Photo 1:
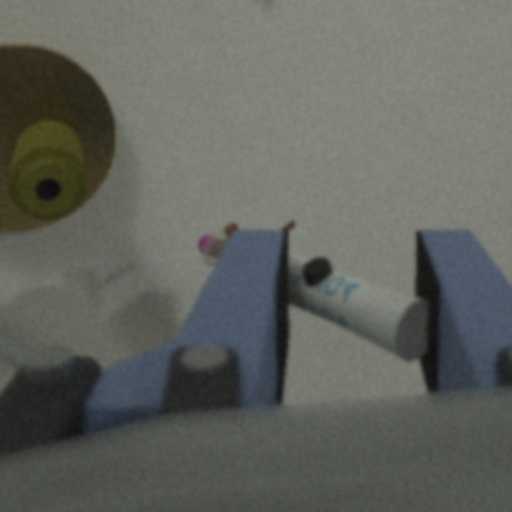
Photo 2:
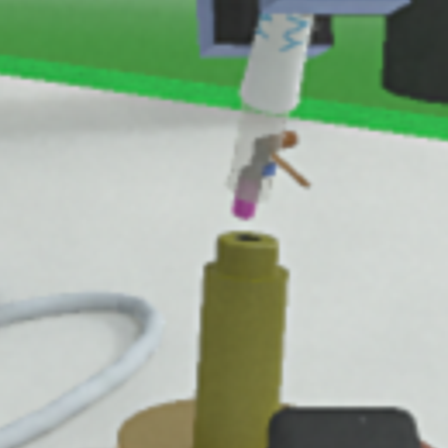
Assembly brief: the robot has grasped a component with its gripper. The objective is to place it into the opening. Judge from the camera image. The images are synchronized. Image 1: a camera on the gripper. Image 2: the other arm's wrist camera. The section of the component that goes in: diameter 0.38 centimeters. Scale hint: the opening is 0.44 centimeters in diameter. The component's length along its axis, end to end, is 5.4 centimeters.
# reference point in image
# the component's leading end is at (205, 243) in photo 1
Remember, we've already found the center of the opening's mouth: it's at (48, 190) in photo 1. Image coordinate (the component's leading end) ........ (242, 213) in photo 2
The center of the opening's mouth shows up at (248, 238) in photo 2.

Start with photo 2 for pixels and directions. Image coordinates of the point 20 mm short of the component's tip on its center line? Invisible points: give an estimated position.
(267, 104)
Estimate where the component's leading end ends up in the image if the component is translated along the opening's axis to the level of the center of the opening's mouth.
(238, 285)
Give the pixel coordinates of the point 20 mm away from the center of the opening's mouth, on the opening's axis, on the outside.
(255, 125)
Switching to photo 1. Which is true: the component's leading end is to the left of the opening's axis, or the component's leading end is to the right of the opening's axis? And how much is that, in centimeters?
2.4 cm right
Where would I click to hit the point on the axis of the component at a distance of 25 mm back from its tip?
(286, 277)
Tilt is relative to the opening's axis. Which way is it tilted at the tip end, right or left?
left
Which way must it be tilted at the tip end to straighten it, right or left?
right
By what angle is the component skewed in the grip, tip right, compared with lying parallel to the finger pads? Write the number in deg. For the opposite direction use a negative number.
-42
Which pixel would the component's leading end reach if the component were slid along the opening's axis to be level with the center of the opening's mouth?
(195, 226)
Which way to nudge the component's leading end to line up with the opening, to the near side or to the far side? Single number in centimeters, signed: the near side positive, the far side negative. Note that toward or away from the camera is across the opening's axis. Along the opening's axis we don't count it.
1.8
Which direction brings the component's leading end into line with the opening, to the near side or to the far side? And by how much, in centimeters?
1.8 cm to the near side
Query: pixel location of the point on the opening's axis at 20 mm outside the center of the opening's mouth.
(47, 218)
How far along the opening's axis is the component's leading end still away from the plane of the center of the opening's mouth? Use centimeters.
1.2 cm
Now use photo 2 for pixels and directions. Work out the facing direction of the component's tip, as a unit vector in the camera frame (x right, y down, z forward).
[-0.18, 0.88, 0.43]
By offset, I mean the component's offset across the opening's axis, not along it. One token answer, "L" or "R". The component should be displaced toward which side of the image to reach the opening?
R
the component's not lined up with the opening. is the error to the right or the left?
to the left
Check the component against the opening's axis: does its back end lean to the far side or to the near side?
near side
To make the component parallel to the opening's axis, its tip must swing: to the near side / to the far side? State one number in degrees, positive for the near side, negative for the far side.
21
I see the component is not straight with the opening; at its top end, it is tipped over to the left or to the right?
It is tipped to the right.
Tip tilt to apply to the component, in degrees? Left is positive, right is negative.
-8°
